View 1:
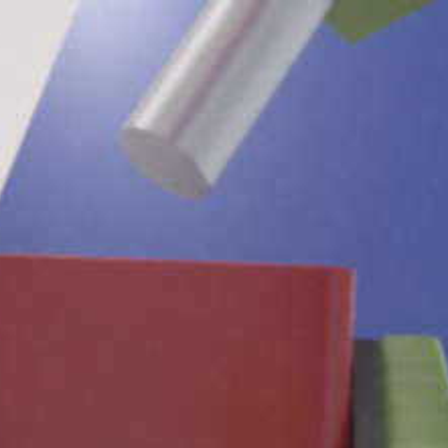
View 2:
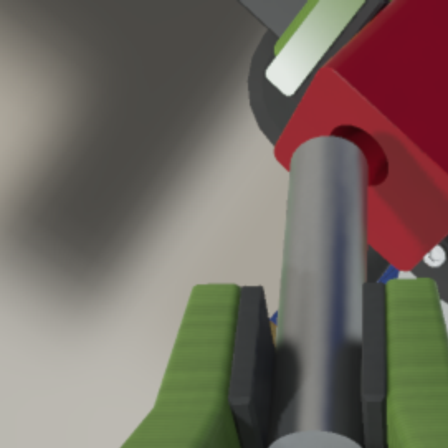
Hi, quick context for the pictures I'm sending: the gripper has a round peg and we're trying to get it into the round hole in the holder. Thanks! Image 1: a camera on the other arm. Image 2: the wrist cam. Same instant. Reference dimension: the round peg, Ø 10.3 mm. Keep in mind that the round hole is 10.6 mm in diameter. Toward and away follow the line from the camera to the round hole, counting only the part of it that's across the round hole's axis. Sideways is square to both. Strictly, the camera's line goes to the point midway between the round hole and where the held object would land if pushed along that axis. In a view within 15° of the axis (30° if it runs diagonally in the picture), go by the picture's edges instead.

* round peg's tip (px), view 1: (163, 164)
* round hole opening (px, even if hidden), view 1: (154, 282)
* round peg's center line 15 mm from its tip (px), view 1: (240, 49)
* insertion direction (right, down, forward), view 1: [-0.05, 1.00, 0.04]
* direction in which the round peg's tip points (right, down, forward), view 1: [-0.50, 0.84, -0.23]
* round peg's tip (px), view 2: (329, 168)
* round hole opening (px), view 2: (358, 156)
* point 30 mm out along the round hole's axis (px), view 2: (236, 283)
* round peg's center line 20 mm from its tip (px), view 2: (324, 275)
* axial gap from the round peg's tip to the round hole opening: 13 mm
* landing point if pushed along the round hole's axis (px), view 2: (379, 116)
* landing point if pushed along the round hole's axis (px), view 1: (158, 294)
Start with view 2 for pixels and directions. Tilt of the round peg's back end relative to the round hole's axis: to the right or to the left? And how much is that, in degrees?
25 degrees right
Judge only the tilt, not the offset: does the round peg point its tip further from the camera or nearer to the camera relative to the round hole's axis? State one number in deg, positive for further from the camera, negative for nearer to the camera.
21
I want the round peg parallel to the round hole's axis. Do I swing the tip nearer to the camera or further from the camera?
nearer
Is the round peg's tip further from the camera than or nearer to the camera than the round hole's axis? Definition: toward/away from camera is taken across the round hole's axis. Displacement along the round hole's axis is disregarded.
nearer
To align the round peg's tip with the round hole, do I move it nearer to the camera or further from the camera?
further
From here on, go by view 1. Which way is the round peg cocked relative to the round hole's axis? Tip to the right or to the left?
left
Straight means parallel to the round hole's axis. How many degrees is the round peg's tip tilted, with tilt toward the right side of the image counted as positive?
-29°
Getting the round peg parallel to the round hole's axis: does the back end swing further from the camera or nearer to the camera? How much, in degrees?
15 degrees nearer
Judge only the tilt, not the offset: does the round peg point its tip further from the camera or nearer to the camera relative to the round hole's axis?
nearer
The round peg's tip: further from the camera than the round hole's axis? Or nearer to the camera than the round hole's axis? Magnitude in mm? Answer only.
9 mm further
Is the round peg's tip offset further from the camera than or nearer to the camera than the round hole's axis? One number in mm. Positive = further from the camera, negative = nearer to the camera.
9
